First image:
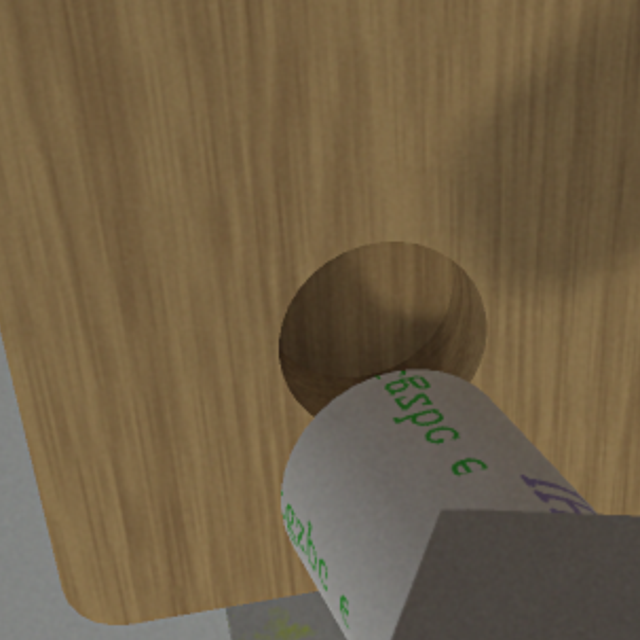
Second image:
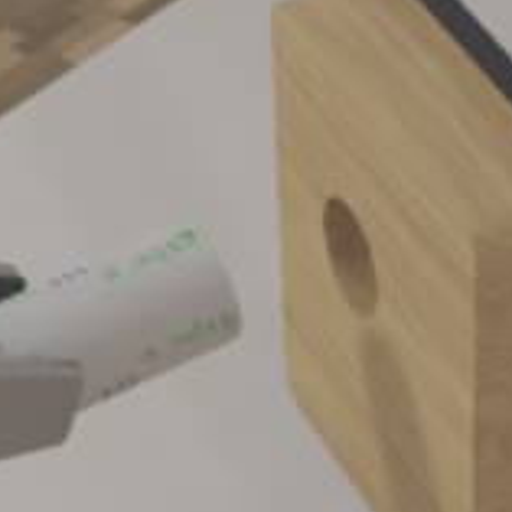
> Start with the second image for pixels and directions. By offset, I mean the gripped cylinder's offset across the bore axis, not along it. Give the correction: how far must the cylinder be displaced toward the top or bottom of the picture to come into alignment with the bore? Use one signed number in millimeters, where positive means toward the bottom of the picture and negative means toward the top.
+4 mm
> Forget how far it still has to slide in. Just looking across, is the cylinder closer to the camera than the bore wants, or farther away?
closer
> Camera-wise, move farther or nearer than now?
Farther
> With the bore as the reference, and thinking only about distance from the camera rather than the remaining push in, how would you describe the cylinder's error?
Closer to the camera than the target
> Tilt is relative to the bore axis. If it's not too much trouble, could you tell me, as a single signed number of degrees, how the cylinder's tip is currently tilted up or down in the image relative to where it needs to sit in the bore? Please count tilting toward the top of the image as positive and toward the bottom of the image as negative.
+7°
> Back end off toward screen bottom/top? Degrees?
Toward screen bottom, 7°
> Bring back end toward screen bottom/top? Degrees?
Toward screen top, 7°
